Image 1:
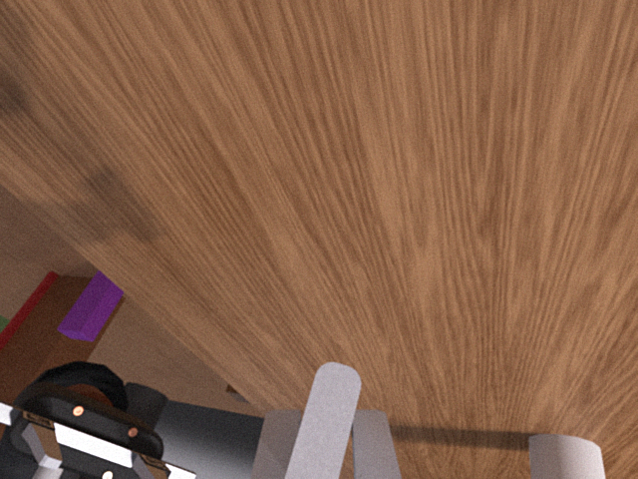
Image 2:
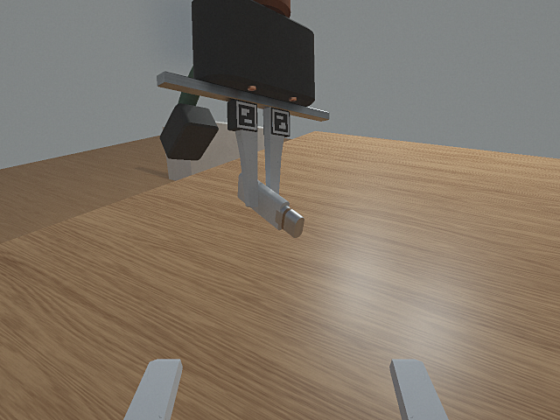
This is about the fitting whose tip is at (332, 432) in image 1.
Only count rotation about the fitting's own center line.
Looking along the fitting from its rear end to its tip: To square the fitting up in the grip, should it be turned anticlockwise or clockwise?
Anticlockwise
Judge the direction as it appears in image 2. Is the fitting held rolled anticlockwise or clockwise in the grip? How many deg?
16.8° anticlockwise
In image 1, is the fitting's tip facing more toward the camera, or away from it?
Away
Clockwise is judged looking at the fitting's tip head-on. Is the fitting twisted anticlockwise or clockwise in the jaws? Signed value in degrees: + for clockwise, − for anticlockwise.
-16.8
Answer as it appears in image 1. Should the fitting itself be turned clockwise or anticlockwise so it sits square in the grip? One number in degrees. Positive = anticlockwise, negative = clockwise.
16.8
